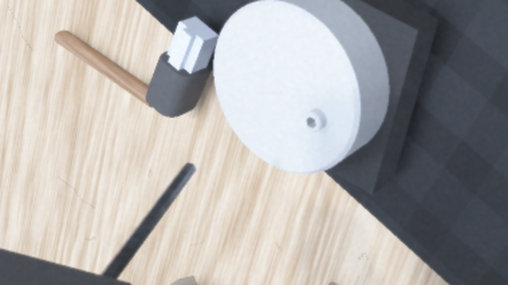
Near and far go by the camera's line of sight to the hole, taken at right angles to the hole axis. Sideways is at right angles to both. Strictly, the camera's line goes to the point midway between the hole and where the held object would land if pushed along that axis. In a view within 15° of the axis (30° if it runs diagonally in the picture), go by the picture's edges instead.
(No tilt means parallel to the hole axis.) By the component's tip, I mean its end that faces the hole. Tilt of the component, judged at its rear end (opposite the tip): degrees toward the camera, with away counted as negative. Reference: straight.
20°

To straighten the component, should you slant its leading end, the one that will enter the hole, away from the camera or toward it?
toward

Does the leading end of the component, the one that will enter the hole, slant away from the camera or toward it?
away

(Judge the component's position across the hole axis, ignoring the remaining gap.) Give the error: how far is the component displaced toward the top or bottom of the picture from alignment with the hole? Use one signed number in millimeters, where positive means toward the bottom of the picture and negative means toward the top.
-6 mm

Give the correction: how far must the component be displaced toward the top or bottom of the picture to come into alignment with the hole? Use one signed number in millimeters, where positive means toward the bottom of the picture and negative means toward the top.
+6 mm

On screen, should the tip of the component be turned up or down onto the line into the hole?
down

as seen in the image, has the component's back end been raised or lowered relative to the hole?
it's been lowered.

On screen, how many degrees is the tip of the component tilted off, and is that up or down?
17°, up
